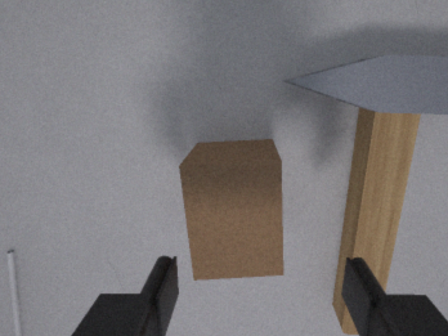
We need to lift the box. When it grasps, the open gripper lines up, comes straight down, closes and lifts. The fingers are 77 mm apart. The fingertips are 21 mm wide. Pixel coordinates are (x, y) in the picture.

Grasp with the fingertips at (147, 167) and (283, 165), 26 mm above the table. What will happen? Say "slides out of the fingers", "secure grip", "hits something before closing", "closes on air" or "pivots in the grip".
secure grip
